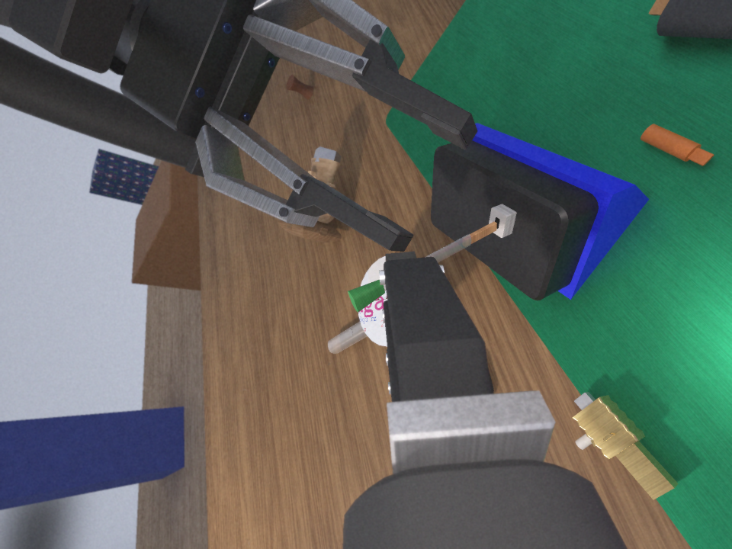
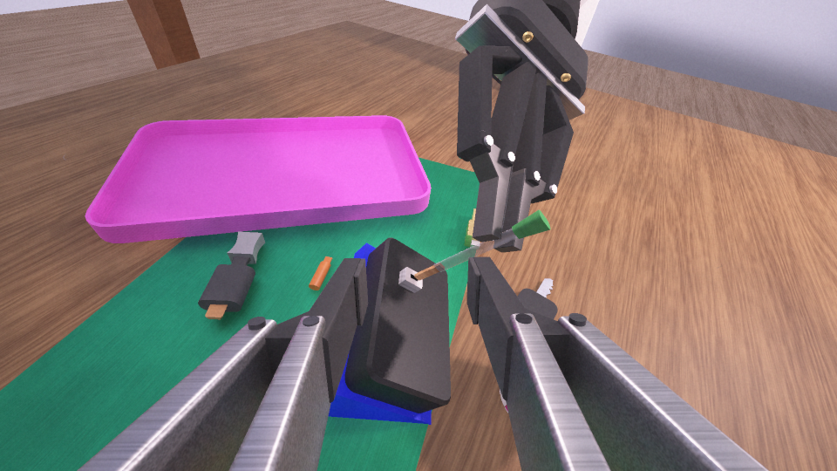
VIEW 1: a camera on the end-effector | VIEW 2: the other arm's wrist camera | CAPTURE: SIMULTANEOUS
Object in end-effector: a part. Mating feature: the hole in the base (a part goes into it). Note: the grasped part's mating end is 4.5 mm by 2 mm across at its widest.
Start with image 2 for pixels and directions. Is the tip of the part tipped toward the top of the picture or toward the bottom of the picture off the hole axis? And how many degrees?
Up, 8°

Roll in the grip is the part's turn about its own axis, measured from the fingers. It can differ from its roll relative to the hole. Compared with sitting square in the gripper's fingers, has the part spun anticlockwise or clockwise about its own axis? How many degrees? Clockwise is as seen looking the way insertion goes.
Unclear from this view: probably between 26° clockwise and 3° anticlockwise. I'd look again from closer, or from another side.

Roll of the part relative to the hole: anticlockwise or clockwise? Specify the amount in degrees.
Can't tell exactly from this view: somewhere between 24° clockwise and 4° anticlockwise. A closer look or another angle would help.

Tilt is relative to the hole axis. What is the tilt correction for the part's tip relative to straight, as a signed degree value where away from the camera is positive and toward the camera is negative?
+4°

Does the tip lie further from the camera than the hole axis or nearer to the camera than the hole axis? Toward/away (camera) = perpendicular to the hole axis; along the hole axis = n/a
Further

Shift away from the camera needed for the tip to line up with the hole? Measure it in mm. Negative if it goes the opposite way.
-0.9
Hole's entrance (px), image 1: (496, 222)
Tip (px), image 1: (495, 225)
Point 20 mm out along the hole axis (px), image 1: (462, 237)
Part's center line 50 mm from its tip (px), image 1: (400, 276)
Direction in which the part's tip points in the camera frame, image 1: [0.87, -0.45, 0.21]
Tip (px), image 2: (416, 277)
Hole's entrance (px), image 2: (414, 277)
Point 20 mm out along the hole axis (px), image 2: (439, 260)
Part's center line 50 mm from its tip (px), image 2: (497, 240)
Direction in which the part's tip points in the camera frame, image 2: [-0.76, 0.41, 0.51]
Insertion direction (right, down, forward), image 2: [-0.65, 0.52, 0.56]
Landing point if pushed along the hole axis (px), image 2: (415, 278)
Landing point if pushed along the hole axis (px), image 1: (496, 225)
